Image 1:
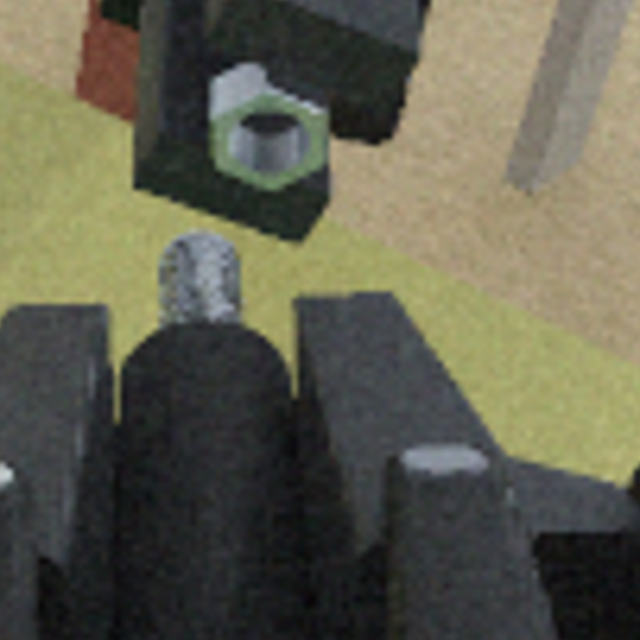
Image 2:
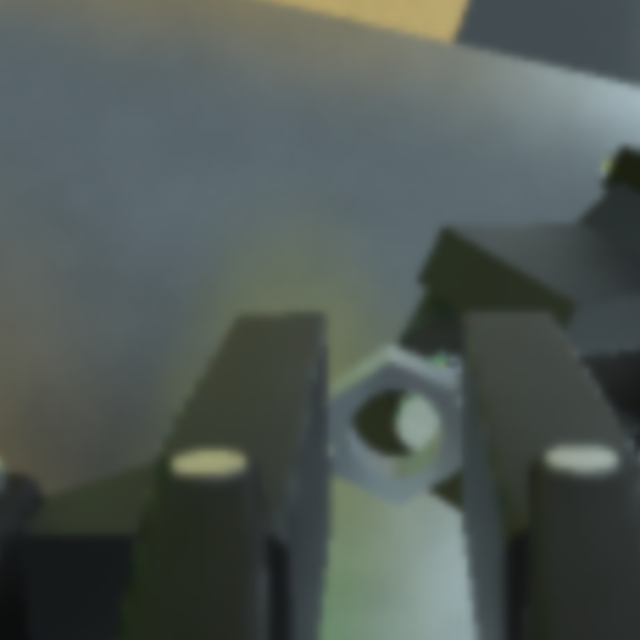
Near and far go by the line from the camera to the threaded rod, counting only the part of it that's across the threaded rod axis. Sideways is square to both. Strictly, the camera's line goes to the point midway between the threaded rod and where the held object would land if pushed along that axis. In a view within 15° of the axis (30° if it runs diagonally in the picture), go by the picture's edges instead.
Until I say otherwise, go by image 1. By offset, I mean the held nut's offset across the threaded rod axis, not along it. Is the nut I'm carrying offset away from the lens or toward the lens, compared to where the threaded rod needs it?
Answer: It's offset away from the lens.
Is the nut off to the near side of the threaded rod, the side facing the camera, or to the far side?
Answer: far
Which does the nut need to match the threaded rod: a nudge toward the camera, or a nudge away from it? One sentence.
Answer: It needs a nudge toward the camera.
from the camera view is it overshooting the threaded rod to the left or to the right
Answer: to the right
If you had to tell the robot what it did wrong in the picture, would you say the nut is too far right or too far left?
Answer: I'd say it's too far right.
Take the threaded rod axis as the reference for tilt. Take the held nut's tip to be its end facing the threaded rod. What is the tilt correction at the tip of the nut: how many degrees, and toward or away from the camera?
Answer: 6.8° toward the camera
